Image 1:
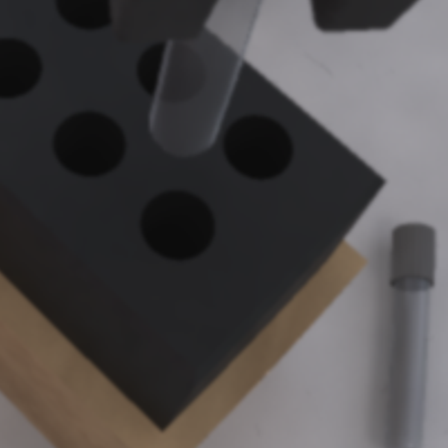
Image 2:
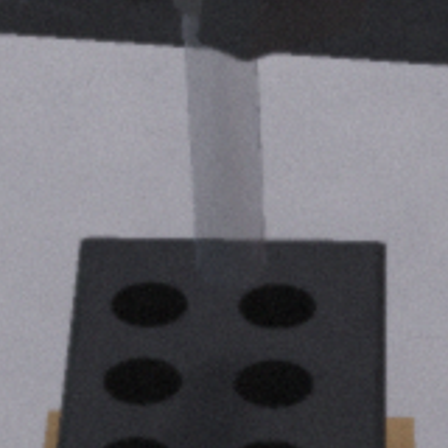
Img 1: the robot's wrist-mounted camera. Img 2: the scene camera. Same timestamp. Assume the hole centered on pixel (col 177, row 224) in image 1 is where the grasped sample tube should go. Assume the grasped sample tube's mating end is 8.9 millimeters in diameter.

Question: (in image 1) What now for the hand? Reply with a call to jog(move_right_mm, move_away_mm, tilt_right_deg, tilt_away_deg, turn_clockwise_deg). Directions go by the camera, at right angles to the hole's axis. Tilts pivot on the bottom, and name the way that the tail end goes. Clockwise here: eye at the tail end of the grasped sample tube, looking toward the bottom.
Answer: jog(3.3, -8.4, 0, -3, 0)
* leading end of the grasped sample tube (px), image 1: [182, 129]
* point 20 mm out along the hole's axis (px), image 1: [199, 161]
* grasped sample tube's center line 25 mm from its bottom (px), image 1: [215, 14]
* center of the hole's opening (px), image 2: [277, 306]
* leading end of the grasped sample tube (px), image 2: [231, 269]
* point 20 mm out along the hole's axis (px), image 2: [281, 181]
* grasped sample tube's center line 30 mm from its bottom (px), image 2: [222, 75]
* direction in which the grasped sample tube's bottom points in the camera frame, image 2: [0.14, 0.72, 0.68]
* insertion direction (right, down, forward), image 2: [0.08, 0.74, 0.67]
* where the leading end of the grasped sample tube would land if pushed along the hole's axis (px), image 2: [230, 335]
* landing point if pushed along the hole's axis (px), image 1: [172, 164]

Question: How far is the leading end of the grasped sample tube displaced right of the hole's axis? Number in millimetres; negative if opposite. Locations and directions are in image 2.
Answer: -6

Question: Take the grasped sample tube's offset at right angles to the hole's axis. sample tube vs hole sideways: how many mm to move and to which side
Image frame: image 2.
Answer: 6 mm, right
